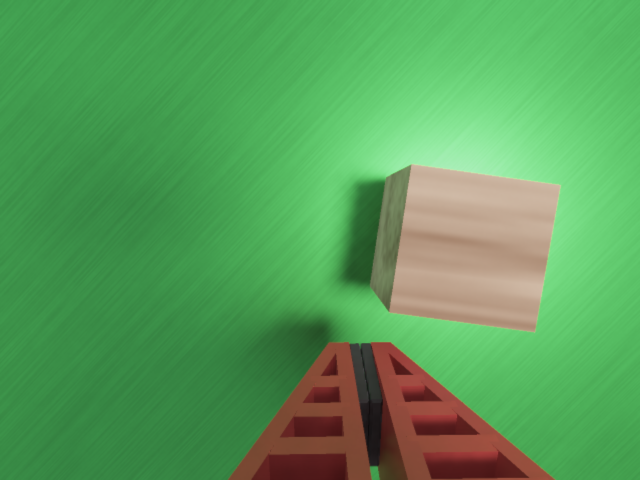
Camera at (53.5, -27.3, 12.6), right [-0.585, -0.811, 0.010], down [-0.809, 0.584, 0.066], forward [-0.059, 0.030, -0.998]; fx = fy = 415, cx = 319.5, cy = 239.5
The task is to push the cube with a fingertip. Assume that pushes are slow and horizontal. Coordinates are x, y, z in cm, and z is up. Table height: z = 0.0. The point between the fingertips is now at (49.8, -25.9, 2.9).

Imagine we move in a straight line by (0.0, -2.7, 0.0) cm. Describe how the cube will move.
It slides, and turns counterclockwise by about 10° (seen from above).
